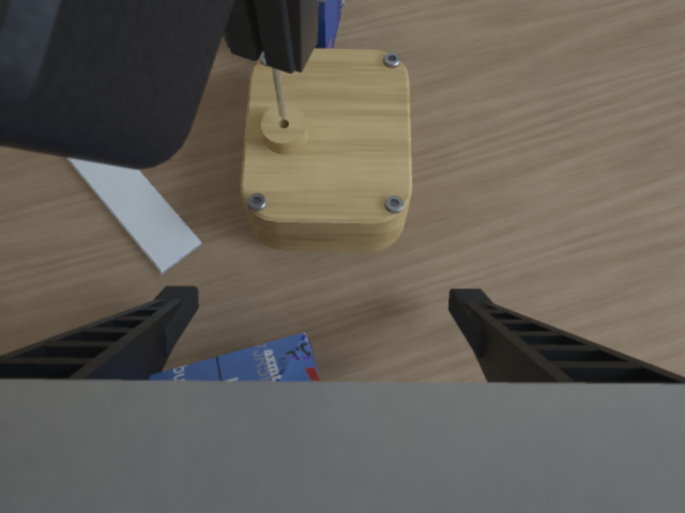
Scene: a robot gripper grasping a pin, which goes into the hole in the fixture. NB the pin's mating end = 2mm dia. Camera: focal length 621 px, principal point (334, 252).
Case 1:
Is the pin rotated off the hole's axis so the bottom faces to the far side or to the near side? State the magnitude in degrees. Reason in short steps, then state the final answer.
If it were straight, the pin would be seen about 34° from end-on
It's seen about 34° from end-on
Its tail end leans 34 - 34 = 0°
Final answer: 0°
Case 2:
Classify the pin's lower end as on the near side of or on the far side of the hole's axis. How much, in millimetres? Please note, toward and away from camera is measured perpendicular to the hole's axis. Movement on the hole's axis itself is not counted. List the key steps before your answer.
Bottom at (283, 120), hole at (283, 123)
Gap along the axis ≈ 2.0 mm
Pushed straight in, it lands at (283, 123)
Its miss has a component of 0.0 px to the far side
Scale that way ≈ 2.9 px/mm
Offset = 0.0 / 2.9 = 0.0 mm
Final answer: 0.0 mm
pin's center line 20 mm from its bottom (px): (276, 76)
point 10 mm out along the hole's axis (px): (281, 103)
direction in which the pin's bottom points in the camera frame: [0.01, 0.37, 0.93]
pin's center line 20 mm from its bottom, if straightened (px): (277, 76)
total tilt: 0°
